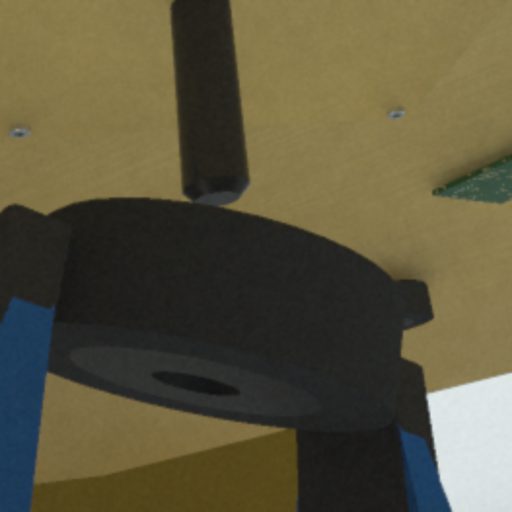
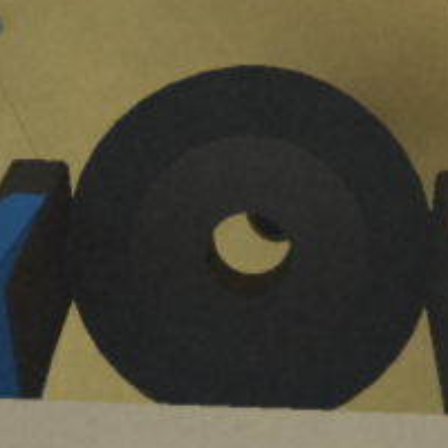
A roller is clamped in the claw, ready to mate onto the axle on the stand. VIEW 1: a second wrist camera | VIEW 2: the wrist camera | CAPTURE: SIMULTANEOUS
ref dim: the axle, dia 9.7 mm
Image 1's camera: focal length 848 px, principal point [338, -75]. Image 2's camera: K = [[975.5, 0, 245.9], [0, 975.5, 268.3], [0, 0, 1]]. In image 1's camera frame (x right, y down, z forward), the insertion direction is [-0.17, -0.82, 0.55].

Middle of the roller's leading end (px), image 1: [222, 269]
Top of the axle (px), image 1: [217, 199]
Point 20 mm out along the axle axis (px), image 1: [231, 355]
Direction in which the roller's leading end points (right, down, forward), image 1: [0.15, -0.77, 0.62]
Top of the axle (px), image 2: [271, 216]
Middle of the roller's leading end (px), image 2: [252, 236]
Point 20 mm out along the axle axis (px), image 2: [226, 259]
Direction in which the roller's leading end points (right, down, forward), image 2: [0.05, -0.22, 0.97]
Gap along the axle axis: 9.5 mm
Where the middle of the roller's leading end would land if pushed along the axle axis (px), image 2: [272, 216]
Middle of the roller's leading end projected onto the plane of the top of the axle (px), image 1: [216, 199]
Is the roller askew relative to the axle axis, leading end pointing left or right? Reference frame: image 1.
Right
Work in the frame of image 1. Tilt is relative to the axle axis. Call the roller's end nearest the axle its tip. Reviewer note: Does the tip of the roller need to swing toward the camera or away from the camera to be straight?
The tip needs to swing 3.1° toward the camera.
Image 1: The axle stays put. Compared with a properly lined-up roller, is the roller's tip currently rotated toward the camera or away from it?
The tip is rotated 3.1° away from the camera.
